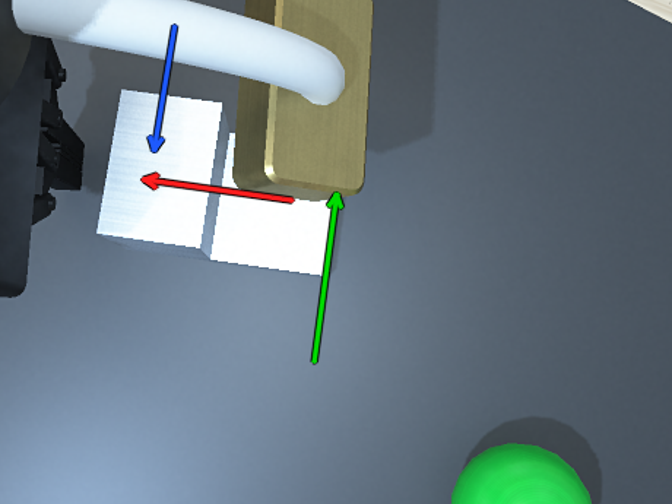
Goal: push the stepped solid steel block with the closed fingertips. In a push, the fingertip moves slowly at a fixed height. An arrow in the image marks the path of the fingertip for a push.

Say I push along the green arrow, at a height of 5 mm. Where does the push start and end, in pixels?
From (314, 361) to (336, 194)

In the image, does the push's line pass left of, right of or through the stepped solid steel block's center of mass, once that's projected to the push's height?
Right of it

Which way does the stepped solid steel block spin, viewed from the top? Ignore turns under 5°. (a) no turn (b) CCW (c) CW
b
